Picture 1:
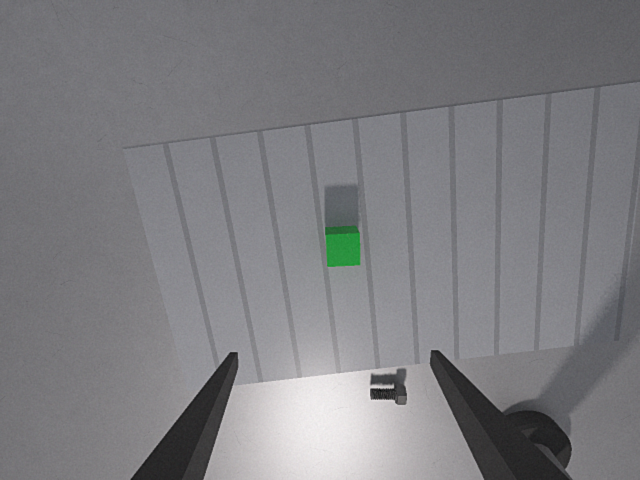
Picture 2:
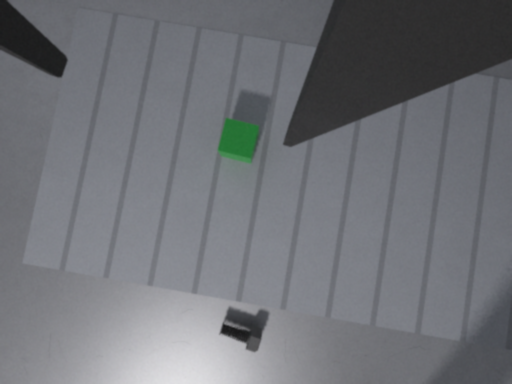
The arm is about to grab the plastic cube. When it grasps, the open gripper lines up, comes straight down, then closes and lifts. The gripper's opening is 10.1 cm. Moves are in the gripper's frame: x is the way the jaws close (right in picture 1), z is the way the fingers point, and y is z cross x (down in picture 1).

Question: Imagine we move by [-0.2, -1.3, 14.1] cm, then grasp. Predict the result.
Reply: It's held firmly, and lifts cleanly.

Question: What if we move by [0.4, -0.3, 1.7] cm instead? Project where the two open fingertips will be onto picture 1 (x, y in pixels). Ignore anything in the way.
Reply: [252, 336] and [428, 334]

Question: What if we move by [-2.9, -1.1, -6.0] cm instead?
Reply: [114, 435] and [406, 431]

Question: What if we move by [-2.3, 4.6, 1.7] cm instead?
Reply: [210, 408] and [377, 407]

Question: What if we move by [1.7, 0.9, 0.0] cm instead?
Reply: [270, 373] and [459, 371]

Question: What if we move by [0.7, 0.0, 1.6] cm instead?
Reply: [256, 341] and [432, 339]

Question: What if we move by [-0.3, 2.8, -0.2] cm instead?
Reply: [234, 405] and [421, 403]

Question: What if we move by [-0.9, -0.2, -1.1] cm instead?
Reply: [215, 369] and [420, 367]

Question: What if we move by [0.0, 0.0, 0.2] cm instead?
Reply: [239, 355] and [429, 353]
